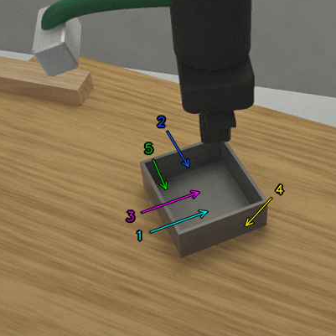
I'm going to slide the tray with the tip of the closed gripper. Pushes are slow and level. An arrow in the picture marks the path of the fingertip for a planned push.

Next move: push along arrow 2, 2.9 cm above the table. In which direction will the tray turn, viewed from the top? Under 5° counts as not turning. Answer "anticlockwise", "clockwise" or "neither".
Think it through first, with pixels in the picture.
The push goes from [167, 131] to [188, 166].
In the picture, it goes mostly down.
The center of mass is at [203, 196]. Projected to the push's height, it's at [202, 188].
The push's line passes through the center of mass.
Pushing down, through the center of mass, slides it with almost no turn.
Answer: neither
